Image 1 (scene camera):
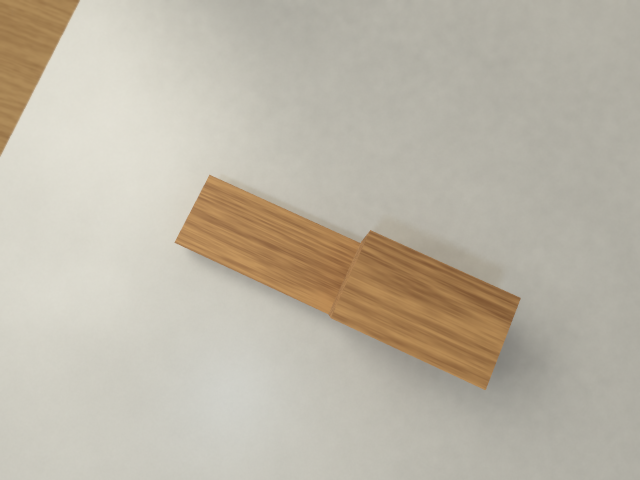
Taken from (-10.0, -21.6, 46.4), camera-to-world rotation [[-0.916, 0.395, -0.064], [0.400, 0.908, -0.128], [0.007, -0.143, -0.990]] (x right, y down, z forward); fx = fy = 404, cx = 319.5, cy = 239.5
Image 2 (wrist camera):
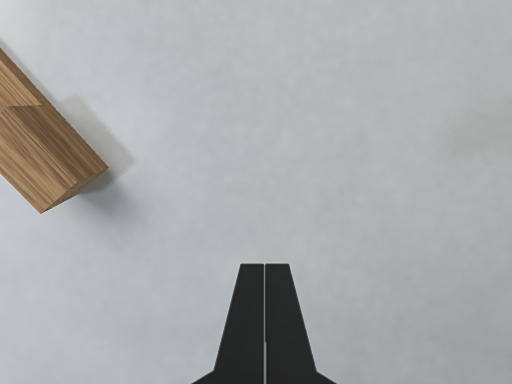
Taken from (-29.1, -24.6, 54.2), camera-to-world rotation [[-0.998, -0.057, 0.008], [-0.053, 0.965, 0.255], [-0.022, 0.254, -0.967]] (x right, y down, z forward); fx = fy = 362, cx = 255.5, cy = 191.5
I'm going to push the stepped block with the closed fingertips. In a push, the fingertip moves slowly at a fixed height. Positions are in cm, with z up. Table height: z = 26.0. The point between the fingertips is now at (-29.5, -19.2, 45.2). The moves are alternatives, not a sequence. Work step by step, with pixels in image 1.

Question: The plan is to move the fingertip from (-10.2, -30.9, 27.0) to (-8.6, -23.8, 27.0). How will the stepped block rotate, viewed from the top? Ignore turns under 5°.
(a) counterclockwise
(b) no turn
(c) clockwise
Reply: Center of mass: (372, 289)
Path: (247, 124) to (271, 267)
Looking along the push, its line passes 4.4 cm right of the center of mass.
Pushing on the right turns it counterclockwise.
Answer: a

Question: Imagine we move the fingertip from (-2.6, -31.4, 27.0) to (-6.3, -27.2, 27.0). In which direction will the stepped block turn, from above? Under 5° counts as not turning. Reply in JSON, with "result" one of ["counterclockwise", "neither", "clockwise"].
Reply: Center of mass: (372, 289)
Path: (100, 175) to (201, 221)
Looking along the push, its line passes 0.4 cm right of the center of mass.
That leaves almost no lever to turn it.
Answer: {"result": "neither"}

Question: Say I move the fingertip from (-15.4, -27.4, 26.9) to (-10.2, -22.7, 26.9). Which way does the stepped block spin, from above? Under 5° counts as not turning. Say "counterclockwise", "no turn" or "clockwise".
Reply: Center of mass: (372, 289)
Path: (369, 147) to (310, 275)
Looking along the push, its line passes 2.8 cm right of the center of mass.
Pushing on the right turns it counterclockwise.
Answer: counterclockwise

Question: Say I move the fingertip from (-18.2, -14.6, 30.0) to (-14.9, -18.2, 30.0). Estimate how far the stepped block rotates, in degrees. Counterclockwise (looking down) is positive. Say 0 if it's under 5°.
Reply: Center of mass: (372, 289)
Path: (579, 379) to (463, 326)
The line of the push goes through the center of mass.
That leaves almost no lever to turn it.
Answer: 0

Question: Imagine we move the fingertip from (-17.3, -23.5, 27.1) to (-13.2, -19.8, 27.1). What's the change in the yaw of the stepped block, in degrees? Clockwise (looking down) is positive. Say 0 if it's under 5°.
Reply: Center of mass: (372, 289)
Path: (437, 202) to (393, 306)
Looking along the push, its line passes 1.3 cm left of the center of mass.
Pushing on the left turns it clockwise.
Answer: 25
